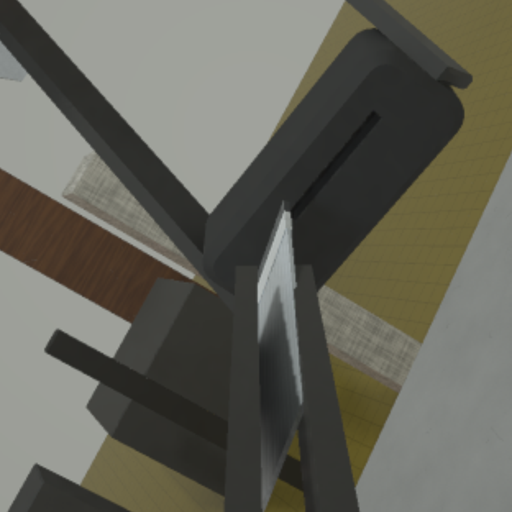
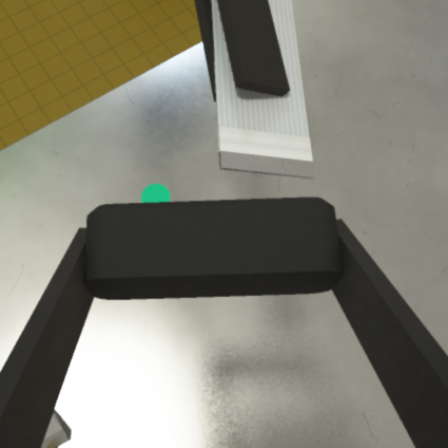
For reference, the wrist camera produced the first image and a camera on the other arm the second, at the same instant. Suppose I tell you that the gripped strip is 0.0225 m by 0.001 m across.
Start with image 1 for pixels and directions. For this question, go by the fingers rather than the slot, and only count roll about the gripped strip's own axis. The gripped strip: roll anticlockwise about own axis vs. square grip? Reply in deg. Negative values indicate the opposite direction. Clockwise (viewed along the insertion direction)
-18
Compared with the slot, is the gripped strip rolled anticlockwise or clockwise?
Anticlockwise
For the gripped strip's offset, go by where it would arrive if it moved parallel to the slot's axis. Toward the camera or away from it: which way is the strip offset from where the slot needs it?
Away
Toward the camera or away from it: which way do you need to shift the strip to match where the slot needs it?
Toward
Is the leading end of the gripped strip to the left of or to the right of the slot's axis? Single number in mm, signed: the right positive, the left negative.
-13
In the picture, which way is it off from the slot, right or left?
left
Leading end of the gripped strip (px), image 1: (265, 260)
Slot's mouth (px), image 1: (333, 168)
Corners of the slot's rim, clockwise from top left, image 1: (373, 112), (381, 118), (294, 221), (286, 215)
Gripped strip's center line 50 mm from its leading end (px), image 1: (272, 470)
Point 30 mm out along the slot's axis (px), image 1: (352, 252)
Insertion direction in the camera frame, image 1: [0.00, -0.35, 0.94]
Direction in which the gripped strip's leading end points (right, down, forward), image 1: [0.00, -0.35, 0.94]
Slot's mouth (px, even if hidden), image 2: (189, 210)
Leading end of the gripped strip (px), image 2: (268, 173)
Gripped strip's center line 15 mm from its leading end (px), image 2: (262, 113)
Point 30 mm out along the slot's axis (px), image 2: (186, 91)
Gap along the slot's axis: 7 mm
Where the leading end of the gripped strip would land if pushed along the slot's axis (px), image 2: (271, 205)
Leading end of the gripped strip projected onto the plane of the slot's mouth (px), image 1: (264, 239)
